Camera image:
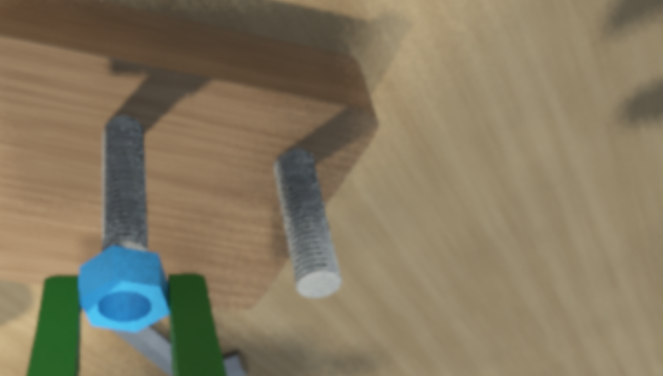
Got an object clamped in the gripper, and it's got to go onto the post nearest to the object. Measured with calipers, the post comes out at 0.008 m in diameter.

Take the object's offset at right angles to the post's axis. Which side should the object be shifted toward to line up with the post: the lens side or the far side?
the far side

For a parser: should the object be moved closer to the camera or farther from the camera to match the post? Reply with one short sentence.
It should be moved farther from the camera.
